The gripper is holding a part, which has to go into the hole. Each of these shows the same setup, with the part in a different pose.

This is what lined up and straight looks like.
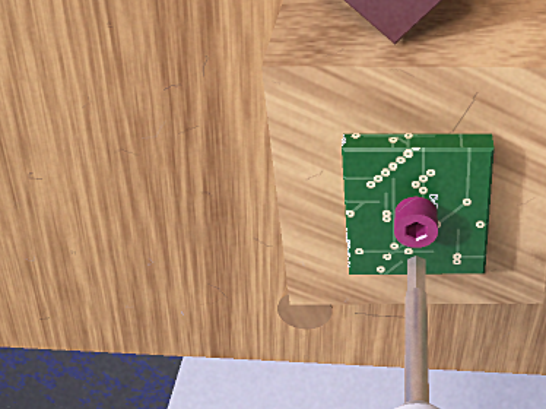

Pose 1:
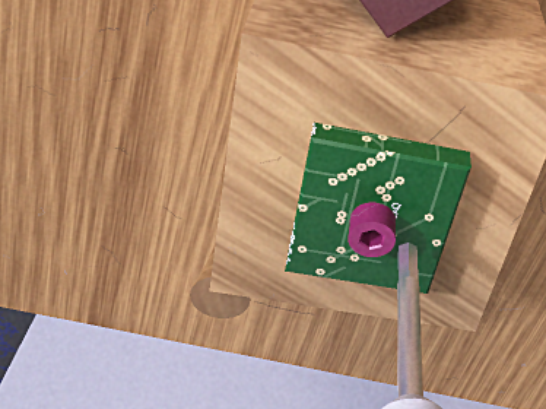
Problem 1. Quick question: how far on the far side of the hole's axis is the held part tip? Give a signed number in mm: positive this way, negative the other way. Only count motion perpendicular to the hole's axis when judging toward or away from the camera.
+2.2
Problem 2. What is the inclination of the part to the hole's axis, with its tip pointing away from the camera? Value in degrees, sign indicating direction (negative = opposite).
-2
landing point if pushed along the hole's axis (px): [407, 248]
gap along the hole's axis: 0.2 mm

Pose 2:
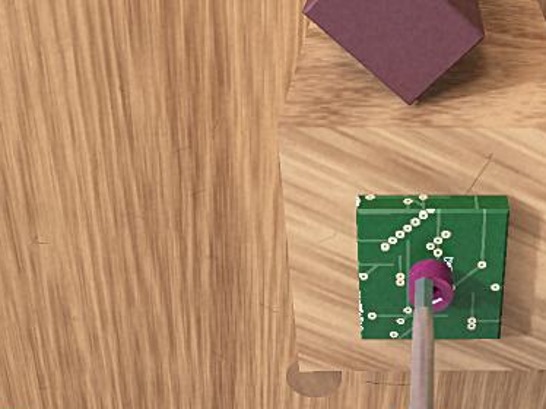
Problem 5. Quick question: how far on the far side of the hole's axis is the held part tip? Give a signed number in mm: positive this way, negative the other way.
-3.6
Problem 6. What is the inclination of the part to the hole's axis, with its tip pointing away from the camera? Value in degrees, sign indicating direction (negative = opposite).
0
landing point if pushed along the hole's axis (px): [424, 282]
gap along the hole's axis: 0.5 mm

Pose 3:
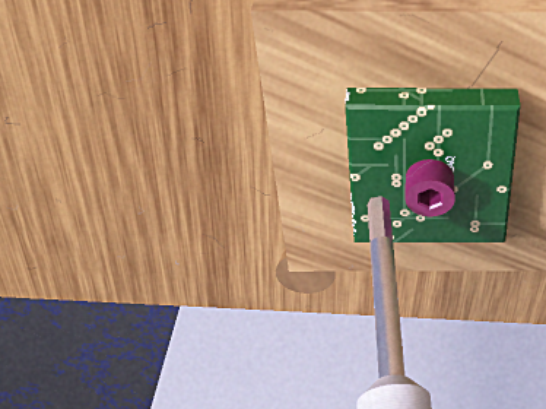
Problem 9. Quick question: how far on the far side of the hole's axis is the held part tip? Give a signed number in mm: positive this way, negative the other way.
+0.4
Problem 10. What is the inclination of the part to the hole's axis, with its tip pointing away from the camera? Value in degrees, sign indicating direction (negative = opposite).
-9
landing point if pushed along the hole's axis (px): [378, 200]
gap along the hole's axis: 0.5 mm

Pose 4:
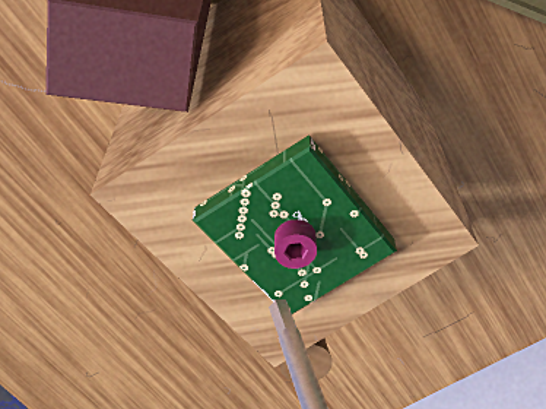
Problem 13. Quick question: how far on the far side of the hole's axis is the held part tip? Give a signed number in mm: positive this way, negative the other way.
-1.0
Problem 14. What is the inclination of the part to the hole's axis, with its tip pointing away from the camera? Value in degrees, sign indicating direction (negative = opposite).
+1
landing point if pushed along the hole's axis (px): [278, 249]
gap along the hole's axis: 20.6 mm

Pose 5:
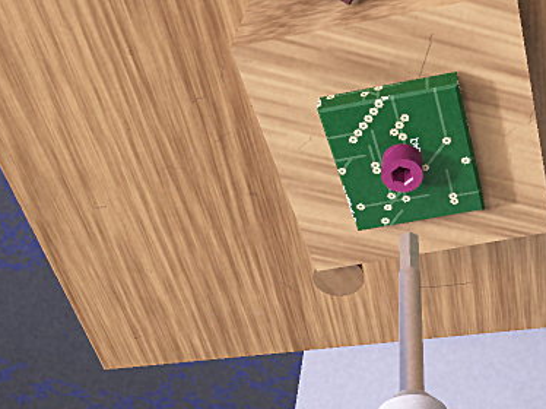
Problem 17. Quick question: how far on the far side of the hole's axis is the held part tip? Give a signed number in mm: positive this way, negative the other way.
-2.8
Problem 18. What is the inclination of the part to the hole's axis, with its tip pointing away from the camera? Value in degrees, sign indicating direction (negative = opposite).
-6
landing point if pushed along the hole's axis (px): [409, 166]
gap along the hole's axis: 25.8 mm

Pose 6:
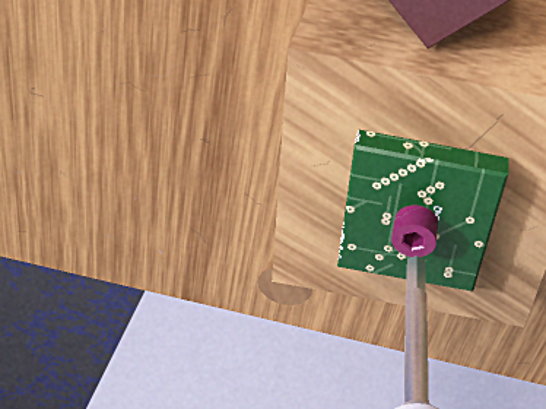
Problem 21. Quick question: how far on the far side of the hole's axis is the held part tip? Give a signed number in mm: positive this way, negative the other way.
+0.4
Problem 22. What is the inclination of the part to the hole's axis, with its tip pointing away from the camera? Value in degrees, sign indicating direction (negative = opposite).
+3
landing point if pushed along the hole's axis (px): [418, 243]
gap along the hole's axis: 5.9 mm

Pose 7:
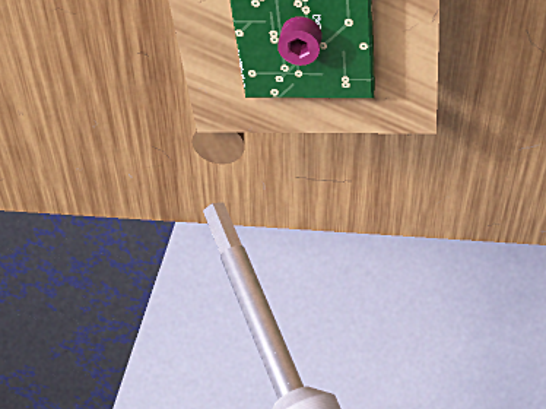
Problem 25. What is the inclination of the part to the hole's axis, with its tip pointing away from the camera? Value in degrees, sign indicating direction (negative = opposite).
-8
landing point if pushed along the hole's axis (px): [262, 38]
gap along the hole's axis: 58.1 mm
